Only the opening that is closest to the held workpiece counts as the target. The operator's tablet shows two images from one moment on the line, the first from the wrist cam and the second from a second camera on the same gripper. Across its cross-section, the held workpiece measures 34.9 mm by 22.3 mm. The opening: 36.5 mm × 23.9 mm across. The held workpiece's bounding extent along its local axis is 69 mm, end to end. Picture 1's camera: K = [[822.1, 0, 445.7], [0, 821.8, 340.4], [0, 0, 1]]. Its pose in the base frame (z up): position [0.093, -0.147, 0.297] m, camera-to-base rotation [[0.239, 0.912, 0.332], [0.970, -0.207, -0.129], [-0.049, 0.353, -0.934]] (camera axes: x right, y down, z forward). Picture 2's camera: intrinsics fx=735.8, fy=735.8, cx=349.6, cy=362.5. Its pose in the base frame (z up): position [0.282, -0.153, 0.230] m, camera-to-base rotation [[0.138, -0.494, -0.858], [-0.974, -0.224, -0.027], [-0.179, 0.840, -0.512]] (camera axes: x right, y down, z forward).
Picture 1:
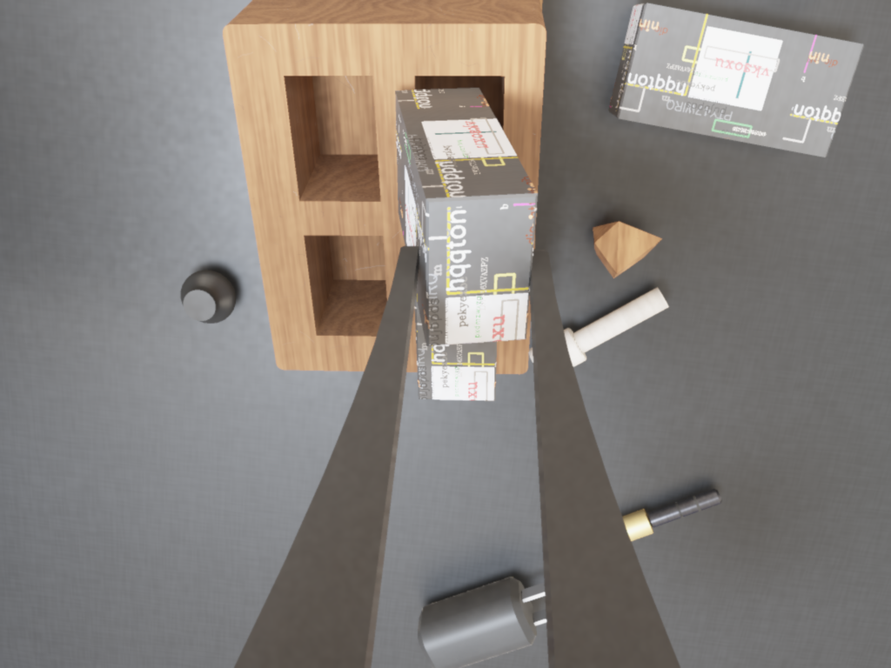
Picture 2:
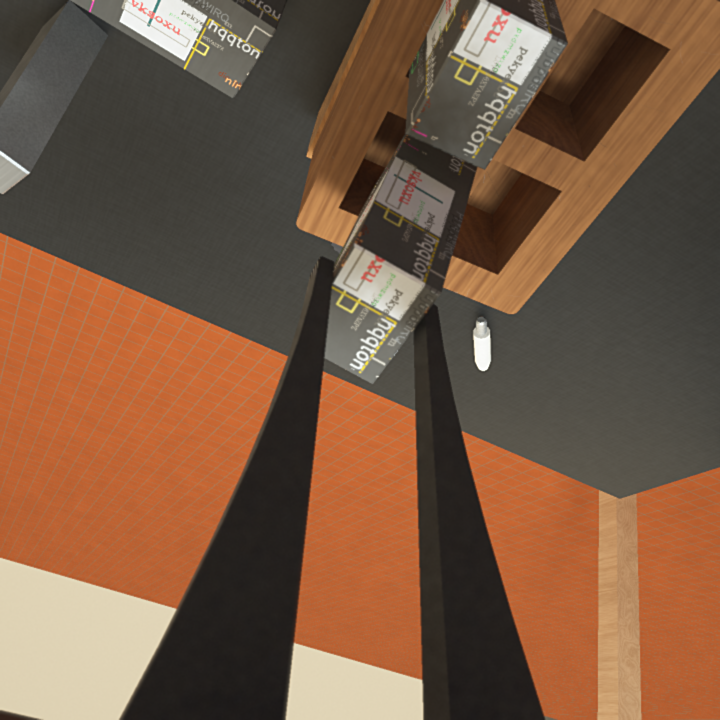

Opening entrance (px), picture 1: (459, 142)
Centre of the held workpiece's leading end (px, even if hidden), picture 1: (436, 151)
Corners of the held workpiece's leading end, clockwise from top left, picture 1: (397, 91), (476, 89), (472, 205), (399, 209)
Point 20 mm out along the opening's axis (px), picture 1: (457, 171)
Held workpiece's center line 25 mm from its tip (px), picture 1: (449, 188)
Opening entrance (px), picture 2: (397, 177)
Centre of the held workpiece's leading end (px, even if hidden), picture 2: (418, 184)
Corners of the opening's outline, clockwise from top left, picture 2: (387, 110), (461, 144), (405, 236), (338, 208)
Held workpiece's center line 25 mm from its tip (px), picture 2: (401, 226)
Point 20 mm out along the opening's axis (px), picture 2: (394, 214)
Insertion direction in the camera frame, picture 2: [0.08, -0.71, 0.70]
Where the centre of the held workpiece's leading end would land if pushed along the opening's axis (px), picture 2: (418, 180)
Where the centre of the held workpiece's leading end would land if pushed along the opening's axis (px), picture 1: (437, 148)
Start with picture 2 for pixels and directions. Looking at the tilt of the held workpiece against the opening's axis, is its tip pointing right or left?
Right
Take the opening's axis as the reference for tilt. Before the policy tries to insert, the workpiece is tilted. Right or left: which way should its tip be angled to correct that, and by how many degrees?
Left, 9.9 degrees
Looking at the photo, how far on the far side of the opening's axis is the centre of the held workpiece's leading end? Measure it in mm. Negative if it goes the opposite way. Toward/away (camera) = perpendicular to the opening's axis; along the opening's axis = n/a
0.8
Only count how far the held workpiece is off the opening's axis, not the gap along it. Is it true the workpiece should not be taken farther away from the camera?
Yes
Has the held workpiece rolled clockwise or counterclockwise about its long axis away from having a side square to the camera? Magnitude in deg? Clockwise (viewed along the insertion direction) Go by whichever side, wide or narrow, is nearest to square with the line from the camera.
9.2° clockwise
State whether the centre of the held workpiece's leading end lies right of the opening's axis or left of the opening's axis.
Right
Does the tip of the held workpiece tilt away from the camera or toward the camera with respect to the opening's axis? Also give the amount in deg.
4.1° away
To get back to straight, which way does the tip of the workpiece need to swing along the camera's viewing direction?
Toward the camera
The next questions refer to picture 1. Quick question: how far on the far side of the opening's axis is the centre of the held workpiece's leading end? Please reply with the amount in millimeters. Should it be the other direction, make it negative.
2.6
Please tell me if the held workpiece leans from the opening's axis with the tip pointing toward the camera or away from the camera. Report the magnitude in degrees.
1.7° away
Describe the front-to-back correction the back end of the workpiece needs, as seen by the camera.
Leaning away from the camera
